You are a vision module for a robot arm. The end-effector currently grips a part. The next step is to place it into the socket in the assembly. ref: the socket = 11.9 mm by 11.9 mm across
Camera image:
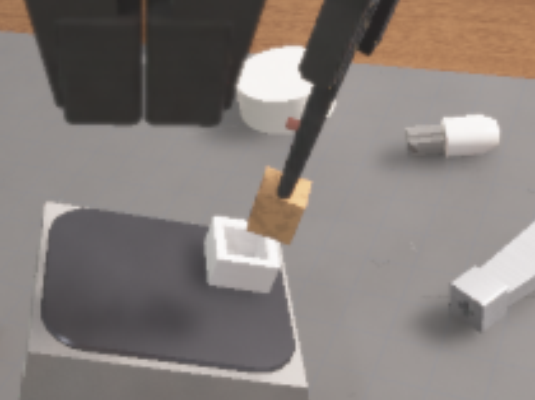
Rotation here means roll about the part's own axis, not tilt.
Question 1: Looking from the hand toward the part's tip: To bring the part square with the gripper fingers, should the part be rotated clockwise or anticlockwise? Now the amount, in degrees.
clockwise, 17°
